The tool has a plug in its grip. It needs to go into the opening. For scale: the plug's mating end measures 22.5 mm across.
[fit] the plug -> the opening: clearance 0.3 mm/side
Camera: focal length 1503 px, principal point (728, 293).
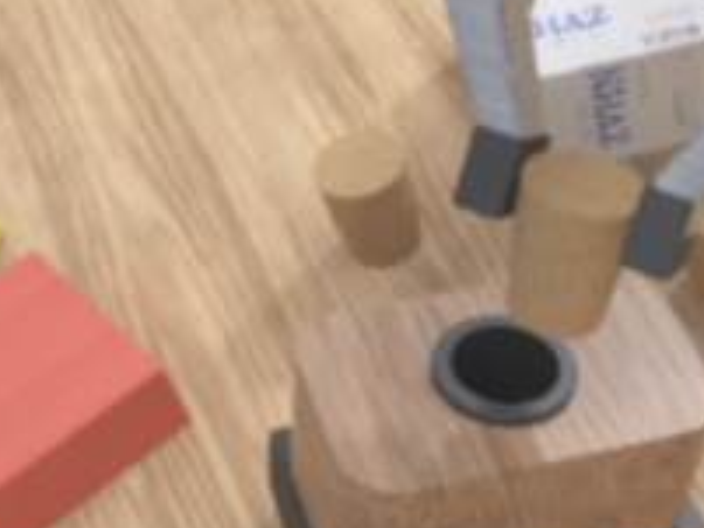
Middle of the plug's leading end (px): (554, 308)
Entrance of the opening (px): (505, 364)
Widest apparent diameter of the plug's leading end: 99 px
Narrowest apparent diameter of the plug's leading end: 56 px
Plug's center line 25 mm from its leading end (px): (579, 203)
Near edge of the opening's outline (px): (497, 403)
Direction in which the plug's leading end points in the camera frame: [-0.25, 0.80, 0.54]
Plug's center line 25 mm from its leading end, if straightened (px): (574, 212)
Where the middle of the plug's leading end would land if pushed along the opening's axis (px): (540, 378)
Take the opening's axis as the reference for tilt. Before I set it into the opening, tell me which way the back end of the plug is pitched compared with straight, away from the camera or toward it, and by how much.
Away from the camera by 8°
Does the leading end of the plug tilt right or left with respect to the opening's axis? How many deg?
Left, 1°
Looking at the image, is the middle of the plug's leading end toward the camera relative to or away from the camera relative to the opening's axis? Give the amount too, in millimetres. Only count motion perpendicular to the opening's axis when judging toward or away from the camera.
Toward, 2.3 mm
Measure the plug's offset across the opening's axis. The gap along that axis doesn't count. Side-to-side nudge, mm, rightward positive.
-7.5 mm
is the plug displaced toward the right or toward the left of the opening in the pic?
toward the right
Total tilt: 8°
